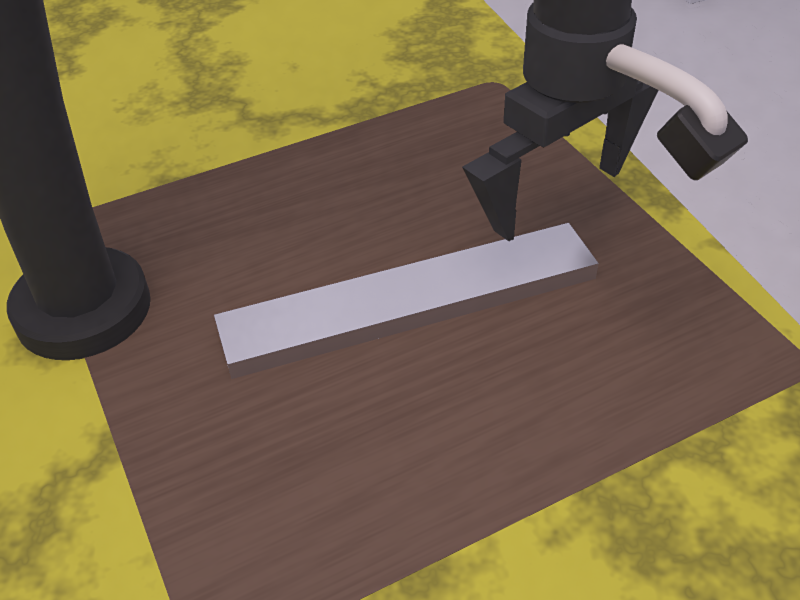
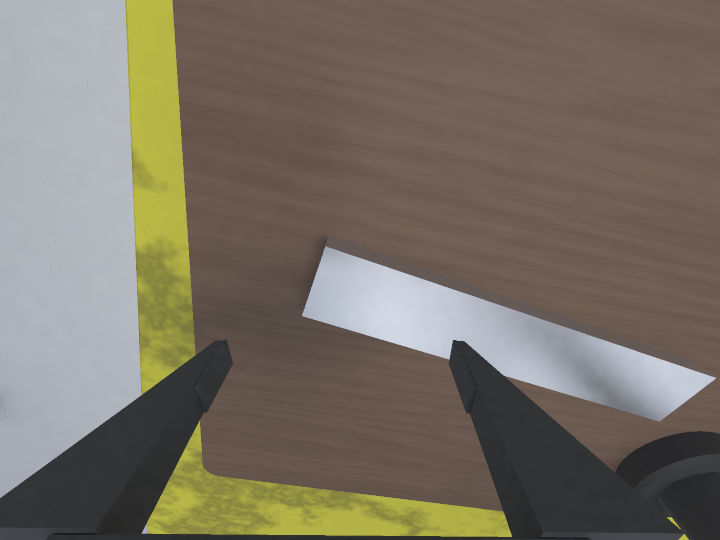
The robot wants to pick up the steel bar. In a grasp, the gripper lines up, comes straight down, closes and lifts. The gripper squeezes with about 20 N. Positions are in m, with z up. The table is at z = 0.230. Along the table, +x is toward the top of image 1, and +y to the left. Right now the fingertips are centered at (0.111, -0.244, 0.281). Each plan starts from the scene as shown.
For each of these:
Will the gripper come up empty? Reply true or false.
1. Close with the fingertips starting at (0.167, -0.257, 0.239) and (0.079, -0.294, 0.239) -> true
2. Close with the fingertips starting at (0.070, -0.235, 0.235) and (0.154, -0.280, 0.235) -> true
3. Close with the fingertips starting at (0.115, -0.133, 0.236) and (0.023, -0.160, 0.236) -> false
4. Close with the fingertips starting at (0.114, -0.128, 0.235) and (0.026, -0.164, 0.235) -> false
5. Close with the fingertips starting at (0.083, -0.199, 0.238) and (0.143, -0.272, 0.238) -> true
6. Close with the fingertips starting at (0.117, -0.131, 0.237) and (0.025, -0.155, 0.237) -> false
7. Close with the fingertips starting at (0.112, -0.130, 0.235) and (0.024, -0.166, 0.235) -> false
